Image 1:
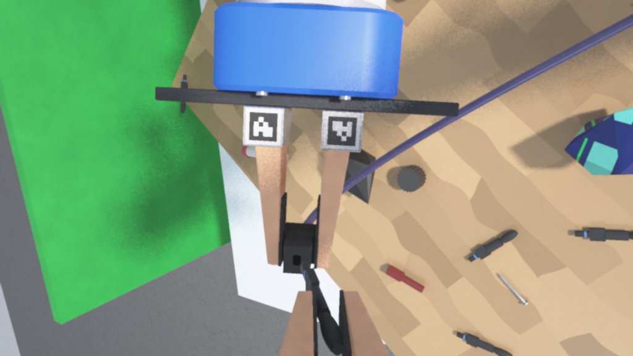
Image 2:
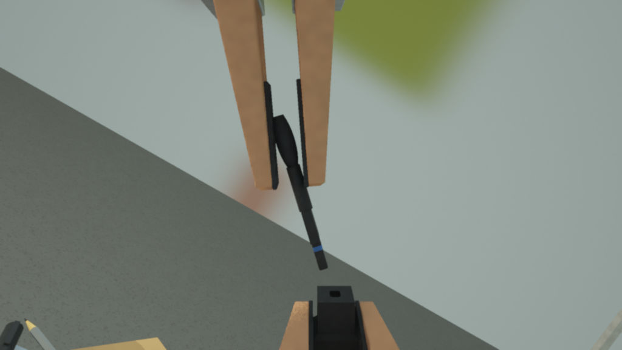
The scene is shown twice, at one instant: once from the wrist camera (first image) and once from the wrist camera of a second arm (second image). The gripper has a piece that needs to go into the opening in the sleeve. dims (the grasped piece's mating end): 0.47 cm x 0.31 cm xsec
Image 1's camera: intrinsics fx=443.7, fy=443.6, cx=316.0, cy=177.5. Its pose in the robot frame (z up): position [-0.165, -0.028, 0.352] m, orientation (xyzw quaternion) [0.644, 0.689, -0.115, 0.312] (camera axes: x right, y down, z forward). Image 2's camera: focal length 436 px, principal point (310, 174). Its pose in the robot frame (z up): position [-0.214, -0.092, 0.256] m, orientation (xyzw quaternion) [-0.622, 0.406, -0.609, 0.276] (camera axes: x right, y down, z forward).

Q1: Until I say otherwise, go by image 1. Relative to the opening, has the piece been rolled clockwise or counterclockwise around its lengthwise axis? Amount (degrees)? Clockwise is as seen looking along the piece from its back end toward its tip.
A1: Counterclockwise, 2°
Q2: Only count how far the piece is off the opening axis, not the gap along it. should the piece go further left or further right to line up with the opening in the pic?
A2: further left
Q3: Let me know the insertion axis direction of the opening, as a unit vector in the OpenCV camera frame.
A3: [0.05, -0.31, 0.95]
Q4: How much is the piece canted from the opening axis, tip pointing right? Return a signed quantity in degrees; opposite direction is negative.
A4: -16
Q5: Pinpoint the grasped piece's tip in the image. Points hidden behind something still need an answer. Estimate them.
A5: (304, 266)
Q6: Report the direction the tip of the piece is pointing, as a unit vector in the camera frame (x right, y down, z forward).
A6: [-0.23, -0.32, 0.92]
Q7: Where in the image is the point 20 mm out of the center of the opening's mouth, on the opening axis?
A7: (292, 283)
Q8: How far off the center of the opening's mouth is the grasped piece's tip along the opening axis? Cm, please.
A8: 1.07 cm
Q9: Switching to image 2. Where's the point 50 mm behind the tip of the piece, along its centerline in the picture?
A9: (279, 123)
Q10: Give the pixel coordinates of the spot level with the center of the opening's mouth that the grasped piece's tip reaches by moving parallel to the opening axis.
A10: (323, 297)
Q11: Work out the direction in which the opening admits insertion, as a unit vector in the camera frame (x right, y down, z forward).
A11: [0.00, 0.99, 0.14]
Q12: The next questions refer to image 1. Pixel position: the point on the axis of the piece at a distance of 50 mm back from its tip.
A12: (336, 344)
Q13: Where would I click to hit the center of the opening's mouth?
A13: (296, 260)
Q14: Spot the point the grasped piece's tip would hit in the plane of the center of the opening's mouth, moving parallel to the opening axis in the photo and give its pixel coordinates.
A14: (306, 254)
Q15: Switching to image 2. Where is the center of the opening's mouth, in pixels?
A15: (335, 293)
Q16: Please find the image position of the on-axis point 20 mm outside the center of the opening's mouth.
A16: (335, 237)
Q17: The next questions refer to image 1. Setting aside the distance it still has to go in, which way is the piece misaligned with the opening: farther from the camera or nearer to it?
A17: Nearer
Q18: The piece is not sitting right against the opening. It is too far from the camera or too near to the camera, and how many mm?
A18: Too near to the camera, by 3.6 mm.
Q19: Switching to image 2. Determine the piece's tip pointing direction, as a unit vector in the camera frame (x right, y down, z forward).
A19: [0.28, 0.95, 0.13]
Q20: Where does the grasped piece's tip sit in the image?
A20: (323, 267)
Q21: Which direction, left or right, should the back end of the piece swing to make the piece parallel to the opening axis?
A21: Right
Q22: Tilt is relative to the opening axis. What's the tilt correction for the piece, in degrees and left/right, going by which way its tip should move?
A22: 16° left
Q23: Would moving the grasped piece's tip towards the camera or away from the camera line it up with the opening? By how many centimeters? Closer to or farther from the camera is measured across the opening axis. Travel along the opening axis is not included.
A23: Away, 0.33 cm
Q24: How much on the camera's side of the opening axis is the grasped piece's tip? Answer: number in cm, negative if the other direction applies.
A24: 0.33
